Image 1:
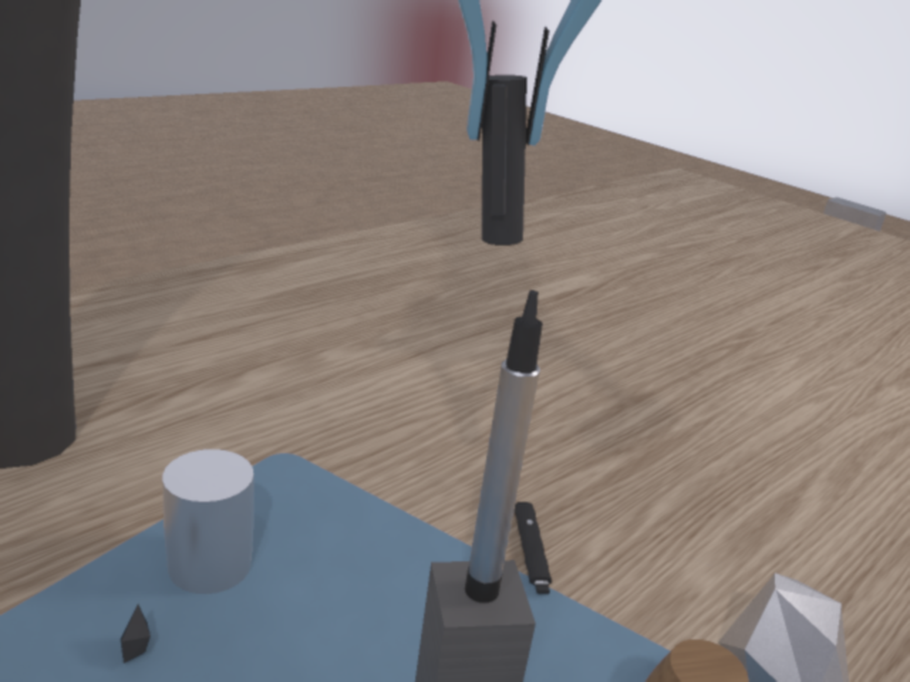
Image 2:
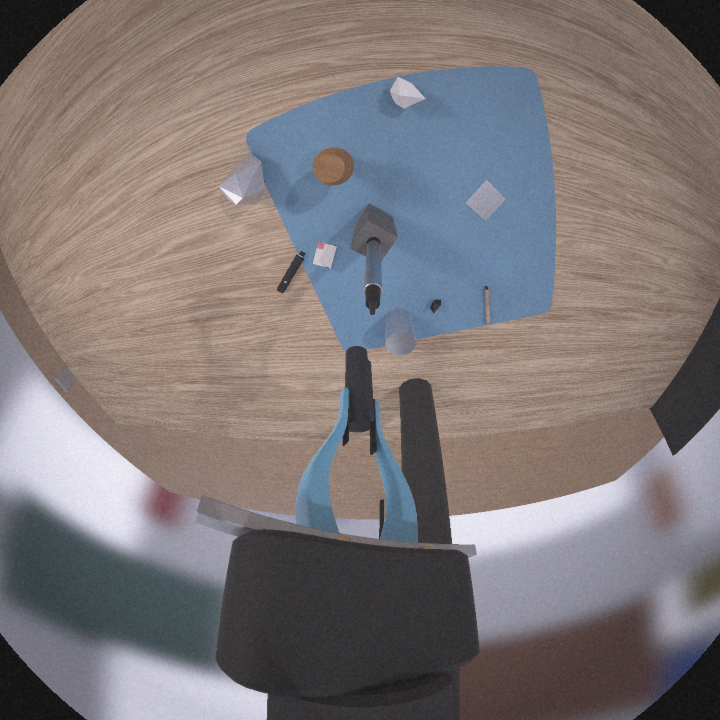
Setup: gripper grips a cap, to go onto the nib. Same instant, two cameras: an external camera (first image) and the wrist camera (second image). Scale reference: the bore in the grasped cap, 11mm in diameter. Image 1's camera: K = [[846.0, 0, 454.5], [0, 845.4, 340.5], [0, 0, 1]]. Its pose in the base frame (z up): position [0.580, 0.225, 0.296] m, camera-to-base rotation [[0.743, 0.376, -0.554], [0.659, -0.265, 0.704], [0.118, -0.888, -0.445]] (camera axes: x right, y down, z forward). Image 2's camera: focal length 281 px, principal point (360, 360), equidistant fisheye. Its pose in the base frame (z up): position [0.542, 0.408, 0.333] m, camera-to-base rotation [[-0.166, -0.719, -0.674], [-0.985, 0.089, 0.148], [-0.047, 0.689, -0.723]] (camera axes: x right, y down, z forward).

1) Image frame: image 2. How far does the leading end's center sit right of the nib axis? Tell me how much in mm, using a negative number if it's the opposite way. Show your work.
Leading end at (356, 352), nib at (372, 313)
Gap along the axis ≈ 6.2 mm
Pushed straight on, it lands at (357, 346)
Its miss has a component of 13.5 px left
Scale that way ≈ 1.66 px/mm
Offset = 13.5 / 1.66 = 8.1 mm
Answer: -8.1
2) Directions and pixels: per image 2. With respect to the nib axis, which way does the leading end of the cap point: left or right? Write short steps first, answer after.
Leading end at (356, 352)
50 mm back along its center line: (357, 426)
If it were straight, that would be at (350, 420)
The difference has a component of 7.0 px right
At about 1.98 px/mm, that's 7.0 / 1.98 = 3.5 mm
Its tail end leans asin(3.5 / 50) = 4° that way, so its leading end points left
Answer: Left
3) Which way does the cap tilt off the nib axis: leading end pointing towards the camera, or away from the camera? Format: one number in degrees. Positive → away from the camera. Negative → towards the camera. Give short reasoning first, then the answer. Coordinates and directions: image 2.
Leading end at (356, 352)
50 mm back along its center line: (357, 426)
If it were straight, that would be at (350, 420)
The difference has a component of 6.2 px away from the camera
At about 1.08 px/mm, that's 6.2 / 1.08 = 5.7 mm
Its tail end leans asin(5.7 / 50) = 7° that way, so its leading end points towards the camera
Answer: -7
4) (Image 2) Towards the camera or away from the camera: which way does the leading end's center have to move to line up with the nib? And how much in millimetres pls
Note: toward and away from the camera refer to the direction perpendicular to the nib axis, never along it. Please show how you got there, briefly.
Image 2: leading end at (356, 352), nib at (372, 313)
Image 1: leading end at (502, 239), nib at (533, 291)
Let g be the gap along the axis, d the offset away from image 2's camera, and s the offset to the right in image 2
s ≈ -8.2 mm
In image 2 it looks 24.7 mm out along the axis: 0.56 g + 0.83 d + 0.04 s = 24.7
In image 1 it looks 14.9 mm out along the axis: 0.93 g + 0.27 d - 0.27 s = 14.9
Solving: g = 6.1 mm, d = 26.1 mm
Answer: 26.1 mm towards
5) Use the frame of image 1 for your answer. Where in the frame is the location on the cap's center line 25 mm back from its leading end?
(503, 162)
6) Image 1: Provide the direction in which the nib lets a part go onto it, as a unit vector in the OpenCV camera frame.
[-0.12, 0.89, 0.44]
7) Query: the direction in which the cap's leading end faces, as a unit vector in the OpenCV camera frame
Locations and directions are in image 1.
[0.01, 0.92, 0.40]
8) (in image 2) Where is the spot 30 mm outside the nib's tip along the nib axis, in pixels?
(371, 347)
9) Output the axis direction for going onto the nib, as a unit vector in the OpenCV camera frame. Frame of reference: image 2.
[0.05, -0.69, 0.72]
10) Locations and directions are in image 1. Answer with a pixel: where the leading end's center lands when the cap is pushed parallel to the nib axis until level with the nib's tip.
(499, 257)
